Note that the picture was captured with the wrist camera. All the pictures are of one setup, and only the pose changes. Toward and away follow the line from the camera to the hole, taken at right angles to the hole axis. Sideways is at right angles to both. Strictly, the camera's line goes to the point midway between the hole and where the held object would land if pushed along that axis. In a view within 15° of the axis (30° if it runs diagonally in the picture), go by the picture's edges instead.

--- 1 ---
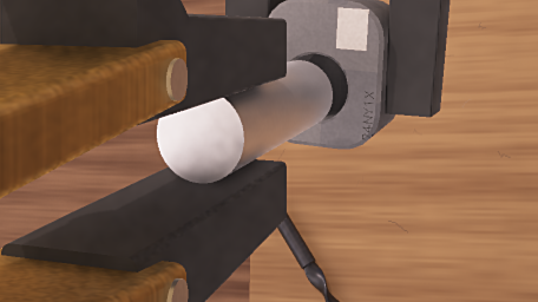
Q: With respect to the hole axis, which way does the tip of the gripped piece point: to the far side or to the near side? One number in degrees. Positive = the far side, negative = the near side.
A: 0
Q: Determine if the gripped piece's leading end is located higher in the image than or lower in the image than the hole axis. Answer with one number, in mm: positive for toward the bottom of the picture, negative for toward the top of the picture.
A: 0.0

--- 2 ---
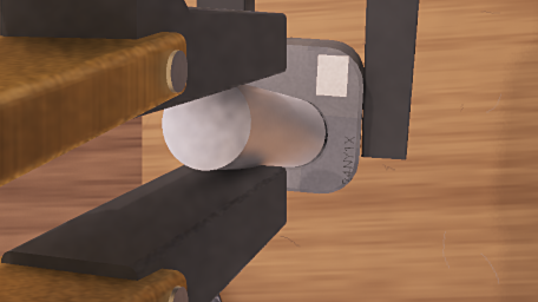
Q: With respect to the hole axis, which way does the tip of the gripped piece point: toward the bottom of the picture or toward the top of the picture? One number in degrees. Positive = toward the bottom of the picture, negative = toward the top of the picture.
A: 11
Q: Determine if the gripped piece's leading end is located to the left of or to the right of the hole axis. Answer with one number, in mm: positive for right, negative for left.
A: 0.7

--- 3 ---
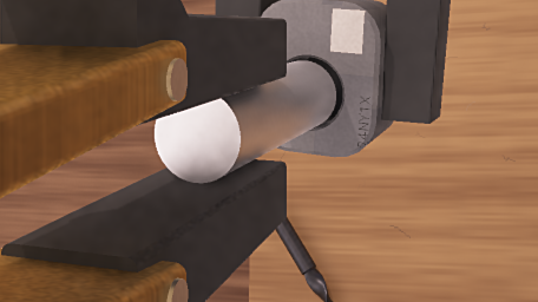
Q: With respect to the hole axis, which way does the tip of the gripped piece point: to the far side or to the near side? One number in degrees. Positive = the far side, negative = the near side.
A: -1

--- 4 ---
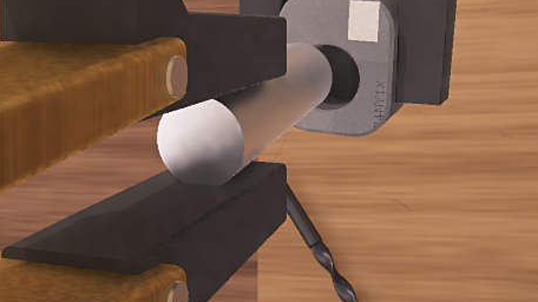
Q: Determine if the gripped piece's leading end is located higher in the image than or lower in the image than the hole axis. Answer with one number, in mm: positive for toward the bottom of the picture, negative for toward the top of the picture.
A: -2.8

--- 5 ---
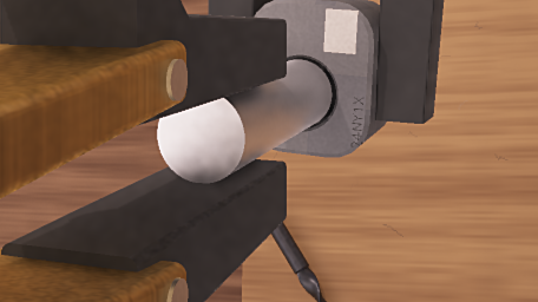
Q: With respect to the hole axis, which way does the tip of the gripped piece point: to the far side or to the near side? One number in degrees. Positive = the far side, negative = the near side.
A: 0
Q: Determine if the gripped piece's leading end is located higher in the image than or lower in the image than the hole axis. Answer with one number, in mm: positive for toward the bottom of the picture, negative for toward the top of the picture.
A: -0.2
